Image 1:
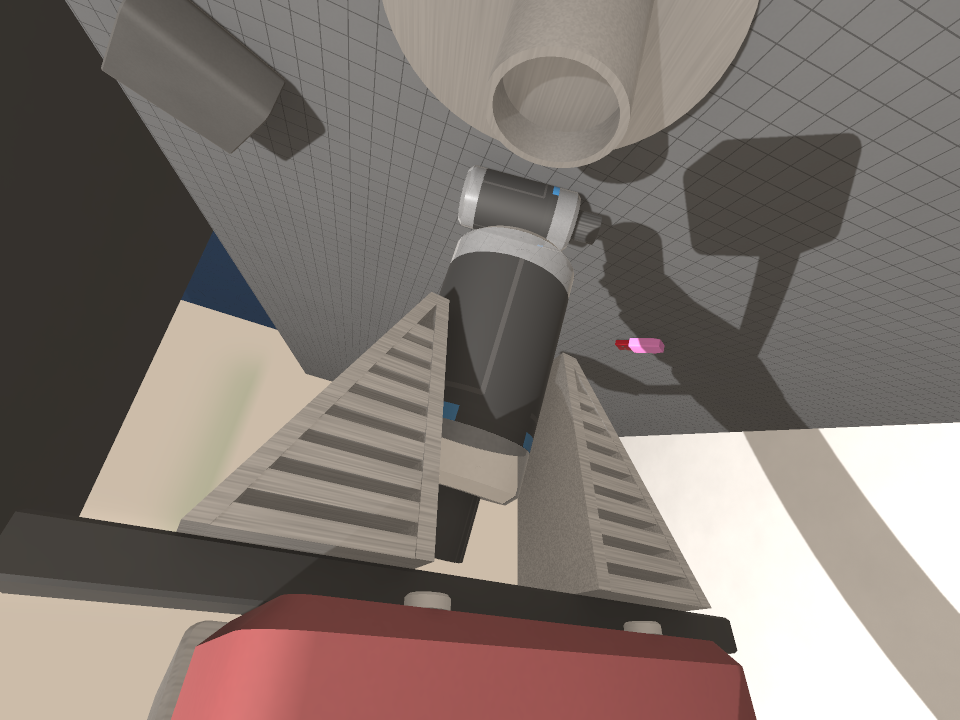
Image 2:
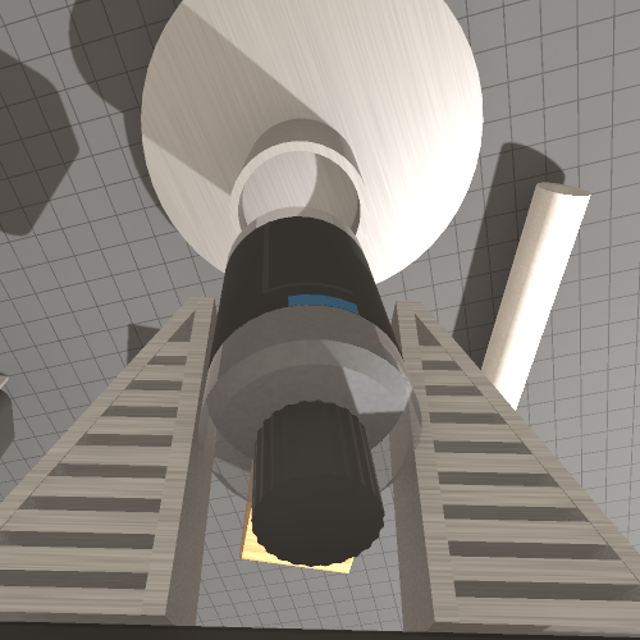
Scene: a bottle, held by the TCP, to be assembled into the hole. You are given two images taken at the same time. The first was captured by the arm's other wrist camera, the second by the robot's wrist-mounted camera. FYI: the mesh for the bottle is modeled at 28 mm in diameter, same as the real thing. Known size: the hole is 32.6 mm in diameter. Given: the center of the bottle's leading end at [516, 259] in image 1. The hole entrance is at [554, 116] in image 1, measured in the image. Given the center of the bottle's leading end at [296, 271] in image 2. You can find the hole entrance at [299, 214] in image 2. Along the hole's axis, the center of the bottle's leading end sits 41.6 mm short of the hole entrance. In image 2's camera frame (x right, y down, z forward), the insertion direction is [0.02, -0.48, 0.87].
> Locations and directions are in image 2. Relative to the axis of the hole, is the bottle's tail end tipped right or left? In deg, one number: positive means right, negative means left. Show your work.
Leading end at [296, 271]
50 mm back along its center line: [309, 429]
If it were straight, that would be at [288, 418]
The difference has a component of 22.6 px right
At about 7.9 px/mm, that's 22.6 / 7.9 = 2.9 mm
Its tail end leans asin(2.9 / 50) = 3° that way, so its leading end points left
So: 3
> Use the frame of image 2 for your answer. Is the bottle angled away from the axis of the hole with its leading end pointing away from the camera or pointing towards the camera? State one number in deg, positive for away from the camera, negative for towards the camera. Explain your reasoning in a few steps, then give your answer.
If it were straight, the bottle would be seen about 22° from end-on
It's seen about 24° from end-on
Its tail end leans 24 - 22 = 2° away from the camera, so its leading end points towards the camera
So: -2
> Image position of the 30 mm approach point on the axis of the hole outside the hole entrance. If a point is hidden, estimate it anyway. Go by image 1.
[528, 216]
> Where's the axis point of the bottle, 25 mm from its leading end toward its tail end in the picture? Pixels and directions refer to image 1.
[486, 356]
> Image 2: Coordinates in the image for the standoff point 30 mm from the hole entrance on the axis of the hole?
[297, 253]
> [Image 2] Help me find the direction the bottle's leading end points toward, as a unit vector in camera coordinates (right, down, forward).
[-0.03, -0.51, 0.86]
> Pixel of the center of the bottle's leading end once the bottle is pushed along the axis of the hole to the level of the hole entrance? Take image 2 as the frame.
[299, 213]
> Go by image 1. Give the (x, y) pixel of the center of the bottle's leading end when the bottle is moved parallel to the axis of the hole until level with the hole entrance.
[553, 117]
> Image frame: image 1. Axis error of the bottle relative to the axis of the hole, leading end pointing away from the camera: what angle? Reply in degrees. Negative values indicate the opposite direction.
3
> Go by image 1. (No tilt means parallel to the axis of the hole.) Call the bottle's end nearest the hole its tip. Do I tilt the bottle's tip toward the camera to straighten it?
Yes.
